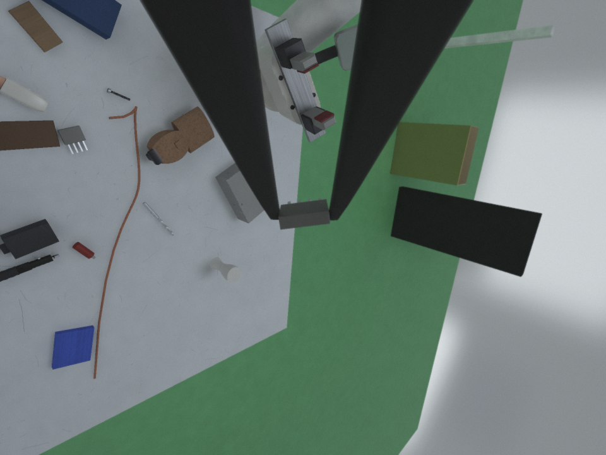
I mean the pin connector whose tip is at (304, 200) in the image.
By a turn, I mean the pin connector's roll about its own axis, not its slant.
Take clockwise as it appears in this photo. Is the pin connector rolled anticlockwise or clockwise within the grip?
anticlockwise
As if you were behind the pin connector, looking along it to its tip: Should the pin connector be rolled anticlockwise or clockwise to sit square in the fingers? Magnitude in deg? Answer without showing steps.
8 degrees clockwise
